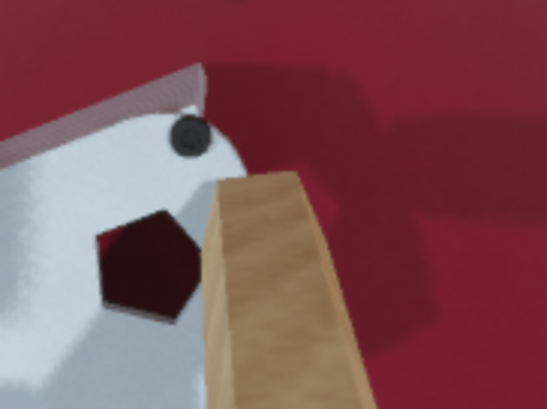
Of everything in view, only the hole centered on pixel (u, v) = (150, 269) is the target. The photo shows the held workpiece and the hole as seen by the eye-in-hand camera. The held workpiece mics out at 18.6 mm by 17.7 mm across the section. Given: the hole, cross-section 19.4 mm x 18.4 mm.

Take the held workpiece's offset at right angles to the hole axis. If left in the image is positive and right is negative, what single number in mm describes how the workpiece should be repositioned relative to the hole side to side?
+16.3 mm
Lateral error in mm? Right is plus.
16.3 mm
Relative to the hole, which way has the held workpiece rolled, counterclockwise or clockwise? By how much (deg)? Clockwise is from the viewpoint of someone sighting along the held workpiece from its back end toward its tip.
clockwise, 16°
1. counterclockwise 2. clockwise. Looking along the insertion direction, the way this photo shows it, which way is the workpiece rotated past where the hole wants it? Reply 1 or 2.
2
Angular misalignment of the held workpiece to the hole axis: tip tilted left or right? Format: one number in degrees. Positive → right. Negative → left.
-2
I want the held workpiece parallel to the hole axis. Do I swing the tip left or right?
right
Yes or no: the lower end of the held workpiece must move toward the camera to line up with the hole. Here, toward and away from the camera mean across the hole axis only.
no
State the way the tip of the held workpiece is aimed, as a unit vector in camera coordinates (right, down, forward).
[-0.02, -0.38, 0.93]
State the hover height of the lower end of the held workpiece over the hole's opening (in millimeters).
7.8 mm
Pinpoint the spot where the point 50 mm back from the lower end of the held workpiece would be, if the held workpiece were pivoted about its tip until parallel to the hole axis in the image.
(267, 357)
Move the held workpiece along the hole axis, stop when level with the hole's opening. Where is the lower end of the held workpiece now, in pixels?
(260, 211)
